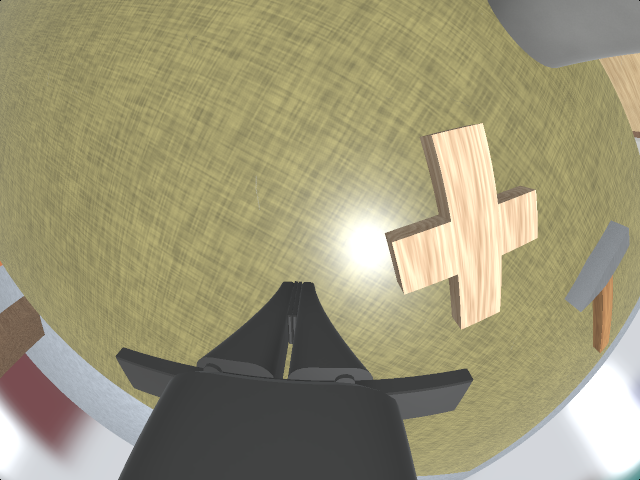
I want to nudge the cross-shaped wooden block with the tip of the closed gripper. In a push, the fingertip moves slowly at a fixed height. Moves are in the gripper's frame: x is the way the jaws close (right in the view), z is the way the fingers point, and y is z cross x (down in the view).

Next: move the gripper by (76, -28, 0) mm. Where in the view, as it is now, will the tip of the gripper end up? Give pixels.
(453, 245)

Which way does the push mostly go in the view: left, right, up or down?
right

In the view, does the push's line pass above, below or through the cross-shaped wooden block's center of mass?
Through it

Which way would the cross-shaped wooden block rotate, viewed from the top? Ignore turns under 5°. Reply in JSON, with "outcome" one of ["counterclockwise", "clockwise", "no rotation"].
{"outcome": "no rotation"}

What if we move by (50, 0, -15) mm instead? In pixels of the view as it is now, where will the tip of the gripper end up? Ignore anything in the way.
(405, 312)

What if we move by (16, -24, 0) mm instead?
(332, 249)

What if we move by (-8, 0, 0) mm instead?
(282, 293)

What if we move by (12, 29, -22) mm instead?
(319, 368)

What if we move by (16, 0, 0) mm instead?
(330, 295)
